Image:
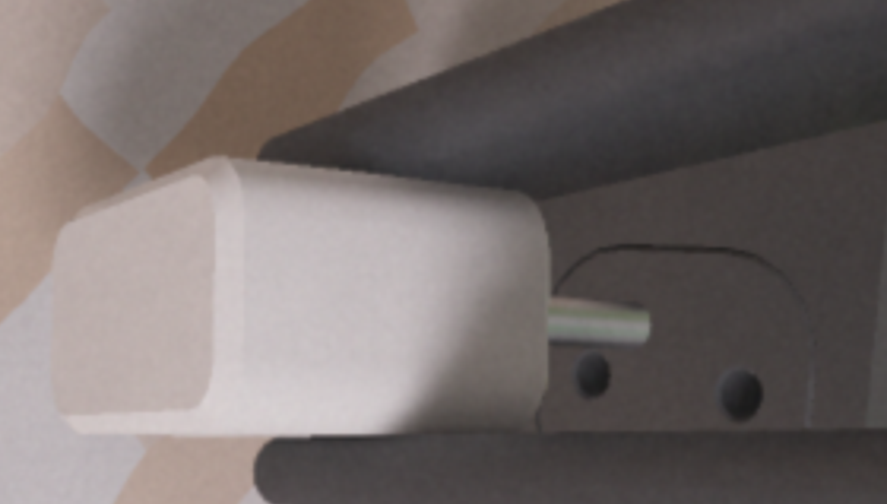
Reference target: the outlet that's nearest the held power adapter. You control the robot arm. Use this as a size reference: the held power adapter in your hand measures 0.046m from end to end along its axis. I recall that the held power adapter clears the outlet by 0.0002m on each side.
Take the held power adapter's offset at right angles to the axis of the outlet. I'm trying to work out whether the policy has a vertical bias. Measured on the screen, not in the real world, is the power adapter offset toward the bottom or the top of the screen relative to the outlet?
Top

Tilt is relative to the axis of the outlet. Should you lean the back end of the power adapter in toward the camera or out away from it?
toward

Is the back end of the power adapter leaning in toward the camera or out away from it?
away

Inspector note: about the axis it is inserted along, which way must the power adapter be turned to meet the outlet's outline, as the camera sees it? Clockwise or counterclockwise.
clockwise

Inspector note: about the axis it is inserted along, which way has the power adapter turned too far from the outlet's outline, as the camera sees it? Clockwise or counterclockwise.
counterclockwise

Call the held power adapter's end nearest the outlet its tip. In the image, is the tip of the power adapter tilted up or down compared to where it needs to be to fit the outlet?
down

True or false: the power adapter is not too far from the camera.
True
